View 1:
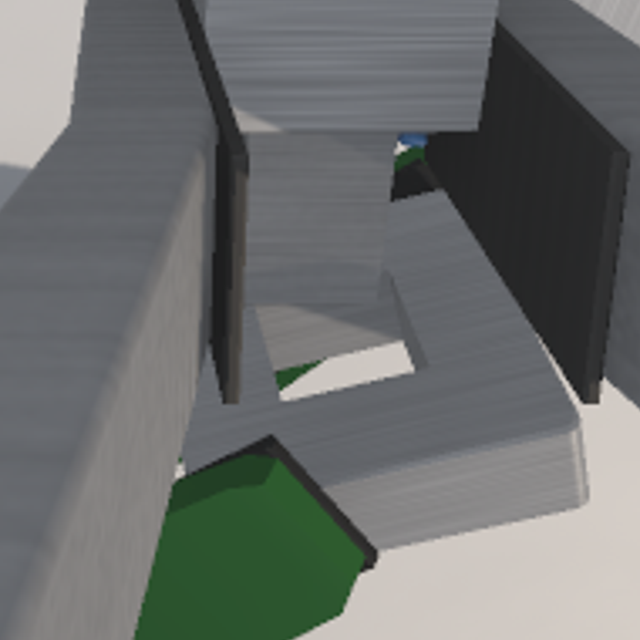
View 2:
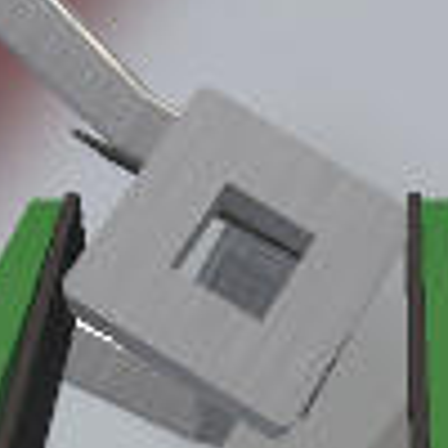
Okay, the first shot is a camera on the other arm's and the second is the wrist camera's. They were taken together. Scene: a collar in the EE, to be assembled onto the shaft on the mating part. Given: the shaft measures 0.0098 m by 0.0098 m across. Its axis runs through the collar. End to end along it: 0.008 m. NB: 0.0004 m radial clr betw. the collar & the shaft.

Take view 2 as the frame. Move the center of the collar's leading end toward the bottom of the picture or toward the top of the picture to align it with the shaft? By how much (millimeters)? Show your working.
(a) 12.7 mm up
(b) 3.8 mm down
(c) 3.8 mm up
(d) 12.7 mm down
Leading end at [238, 272], shaft at [243, 311]
Gap along the axis ≈ 4.2 mm
Pushed straight on, it lands at [241, 275]
Its miss has a component of 35.4 px toward the top of the picture
Scale that way ≈ 9.42 px/mm
Offset = 35.4 / 9.42 = 3.8 mm
So: b
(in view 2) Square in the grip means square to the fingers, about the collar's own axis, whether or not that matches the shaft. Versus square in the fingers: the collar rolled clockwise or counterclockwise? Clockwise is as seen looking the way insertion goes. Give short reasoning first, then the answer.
Across its leading end, its midline runs from [131, 206] to [346, 339]
Square in the fingers, that would run from [110, 267] to [363, 278]
So it's rolled about 30° clockwise
So: clockwise
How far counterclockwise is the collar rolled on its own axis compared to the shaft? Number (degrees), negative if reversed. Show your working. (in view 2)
Across its leading end, its midline runs from [131, 206] to [346, 339]
Matched to the shaft, that would run from [127, 212] to [349, 333]
So it's rolled about 3° clockwise
So: -3
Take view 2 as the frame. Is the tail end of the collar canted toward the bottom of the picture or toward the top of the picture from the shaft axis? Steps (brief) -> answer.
Leading end at [238, 272]
10 mm back along its center line: [245, 244]
If it were straight, that would be at [229, 264]
The difference has a component of 21.2 px toward the top of the picture
At about 10.18 px/mm, that's 21.2 / 10.18 = 2.1 mm
Its tail end leans asin(2.1 / 10) = 12° that way, so its leading end points toward the bottom of the picture
So: up
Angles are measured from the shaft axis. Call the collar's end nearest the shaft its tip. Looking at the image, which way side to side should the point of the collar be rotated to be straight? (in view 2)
Right
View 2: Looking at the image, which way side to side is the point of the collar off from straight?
Left
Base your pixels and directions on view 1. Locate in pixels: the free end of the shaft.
[293, 271]
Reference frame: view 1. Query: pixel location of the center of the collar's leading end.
[337, 333]
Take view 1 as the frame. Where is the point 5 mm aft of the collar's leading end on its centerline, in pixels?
[348, 380]
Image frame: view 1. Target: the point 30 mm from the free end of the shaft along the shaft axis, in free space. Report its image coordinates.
[266, 555]
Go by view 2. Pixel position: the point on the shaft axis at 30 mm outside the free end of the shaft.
[213, 292]
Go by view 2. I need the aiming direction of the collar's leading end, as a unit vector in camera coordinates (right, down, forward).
[-0.16, 0.32, 0.94]
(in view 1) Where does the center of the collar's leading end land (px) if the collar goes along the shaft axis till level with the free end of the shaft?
[342, 288]
